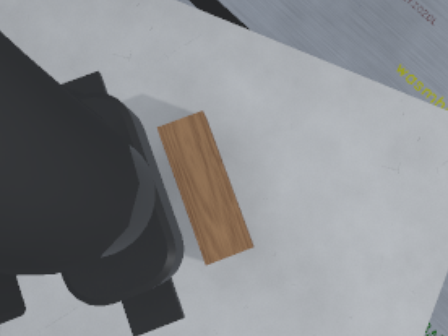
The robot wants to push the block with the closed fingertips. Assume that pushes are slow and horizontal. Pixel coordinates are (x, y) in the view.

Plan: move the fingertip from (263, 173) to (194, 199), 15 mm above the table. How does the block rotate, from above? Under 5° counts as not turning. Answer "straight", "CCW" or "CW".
CW
